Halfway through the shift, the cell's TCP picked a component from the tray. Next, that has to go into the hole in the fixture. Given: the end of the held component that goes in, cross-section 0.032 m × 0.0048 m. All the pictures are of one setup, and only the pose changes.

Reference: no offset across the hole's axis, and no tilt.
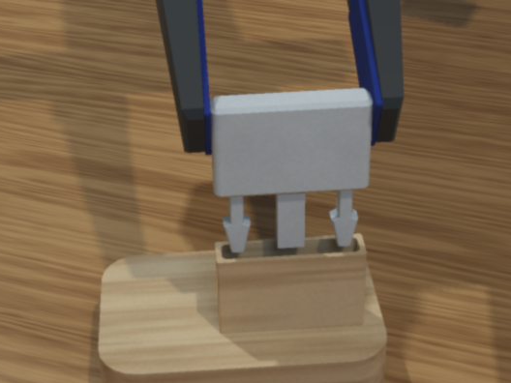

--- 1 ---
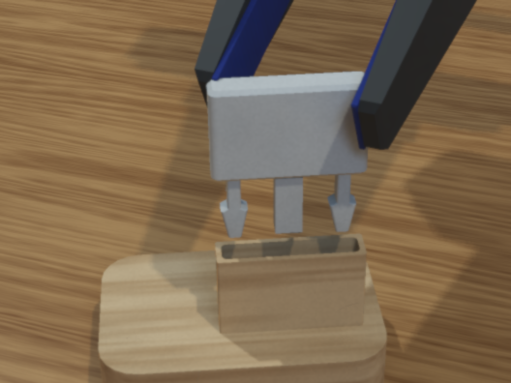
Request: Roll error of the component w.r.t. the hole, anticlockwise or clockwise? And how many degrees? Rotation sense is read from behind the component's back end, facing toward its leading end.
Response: 0°
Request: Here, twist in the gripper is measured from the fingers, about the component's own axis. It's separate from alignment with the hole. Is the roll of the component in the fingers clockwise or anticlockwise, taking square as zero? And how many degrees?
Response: 29° anticlockwise
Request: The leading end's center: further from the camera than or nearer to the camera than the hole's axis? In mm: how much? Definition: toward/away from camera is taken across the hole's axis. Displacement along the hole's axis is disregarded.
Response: 0.3 mm further
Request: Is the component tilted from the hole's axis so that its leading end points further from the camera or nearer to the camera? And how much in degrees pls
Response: 0°
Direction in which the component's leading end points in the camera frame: [0.03, 0.82, 0.57]

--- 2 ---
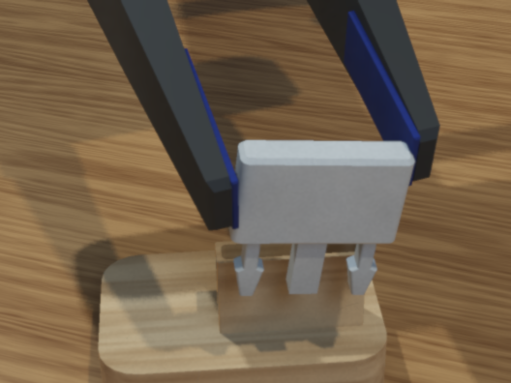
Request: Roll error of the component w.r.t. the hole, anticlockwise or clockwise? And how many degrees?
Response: 3° anticlockwise
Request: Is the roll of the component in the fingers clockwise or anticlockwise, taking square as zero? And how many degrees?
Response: 10° clockwise
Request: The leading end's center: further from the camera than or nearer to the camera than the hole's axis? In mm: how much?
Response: 19.7 mm nearer
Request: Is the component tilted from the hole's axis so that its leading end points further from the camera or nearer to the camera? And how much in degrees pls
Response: 7° further
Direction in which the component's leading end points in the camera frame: [-0.08, 0.74, 0.66]

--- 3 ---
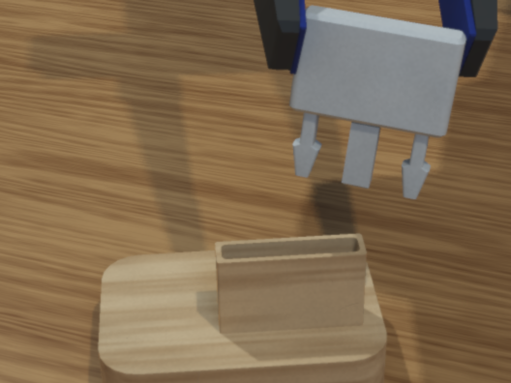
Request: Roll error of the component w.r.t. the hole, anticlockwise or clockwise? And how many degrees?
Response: 19° clockwise
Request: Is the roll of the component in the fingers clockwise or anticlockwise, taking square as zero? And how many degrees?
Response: 19° clockwise
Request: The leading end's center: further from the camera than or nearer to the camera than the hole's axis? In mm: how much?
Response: 3.2 mm further
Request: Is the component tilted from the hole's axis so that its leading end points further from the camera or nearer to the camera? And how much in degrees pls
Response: 6° nearer
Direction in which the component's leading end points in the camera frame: [-0.09, 0.87, 0.48]

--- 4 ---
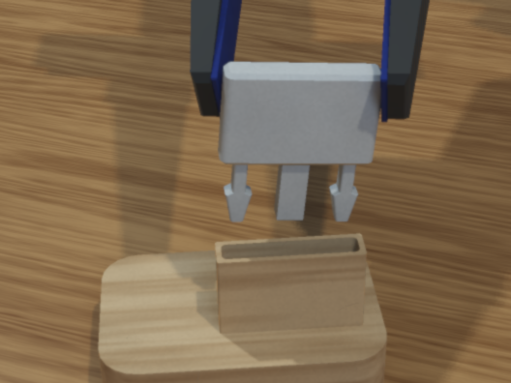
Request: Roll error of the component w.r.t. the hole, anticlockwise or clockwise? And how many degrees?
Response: 2° anticlockwise
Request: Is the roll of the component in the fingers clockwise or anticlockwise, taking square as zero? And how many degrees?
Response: 15° anticlockwise
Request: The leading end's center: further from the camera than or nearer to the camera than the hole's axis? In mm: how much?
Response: 4.4 mm further
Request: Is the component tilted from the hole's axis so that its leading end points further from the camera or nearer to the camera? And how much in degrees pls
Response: 1° nearer
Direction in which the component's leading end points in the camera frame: [-0.06, 0.83, 0.56]

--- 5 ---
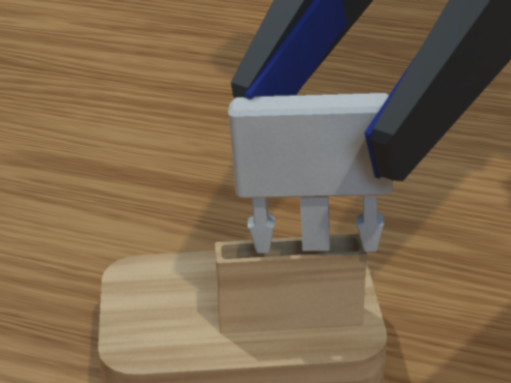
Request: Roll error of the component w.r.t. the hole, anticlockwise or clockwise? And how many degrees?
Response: 9° clockwise
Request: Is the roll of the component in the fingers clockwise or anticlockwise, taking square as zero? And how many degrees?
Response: 31° anticlockwise
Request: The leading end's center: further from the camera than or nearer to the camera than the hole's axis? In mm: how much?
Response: 1.3 mm nearer
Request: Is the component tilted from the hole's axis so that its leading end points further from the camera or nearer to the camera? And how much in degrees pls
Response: 1° further
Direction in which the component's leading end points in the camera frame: [0.09, 0.81, 0.57]

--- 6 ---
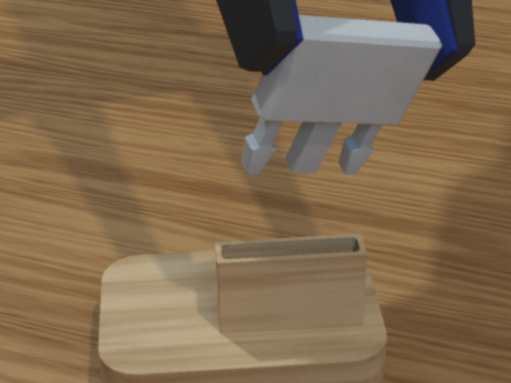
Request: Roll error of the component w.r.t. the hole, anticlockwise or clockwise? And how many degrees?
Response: 18° anticlockwise
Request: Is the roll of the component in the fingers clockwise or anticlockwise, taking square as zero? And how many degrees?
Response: 0°
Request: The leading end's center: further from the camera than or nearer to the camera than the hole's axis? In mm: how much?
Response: 1.9 mm nearer
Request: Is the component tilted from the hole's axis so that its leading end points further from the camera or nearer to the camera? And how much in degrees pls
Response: 8° further
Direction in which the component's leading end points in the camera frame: [-0.31, 0.69, 0.66]

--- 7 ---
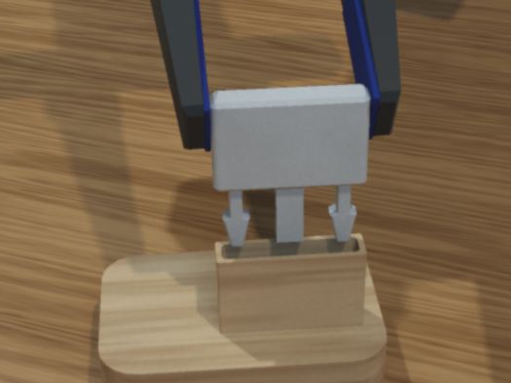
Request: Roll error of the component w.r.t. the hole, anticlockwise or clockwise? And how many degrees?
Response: 1° clockwise
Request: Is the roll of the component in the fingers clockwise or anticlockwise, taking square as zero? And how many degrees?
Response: 3° clockwise
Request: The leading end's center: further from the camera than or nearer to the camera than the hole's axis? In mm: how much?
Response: 2.9 mm further
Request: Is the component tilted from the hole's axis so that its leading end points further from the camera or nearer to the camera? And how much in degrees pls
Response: 0°
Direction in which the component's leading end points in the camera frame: [0.04, 0.82, 0.57]
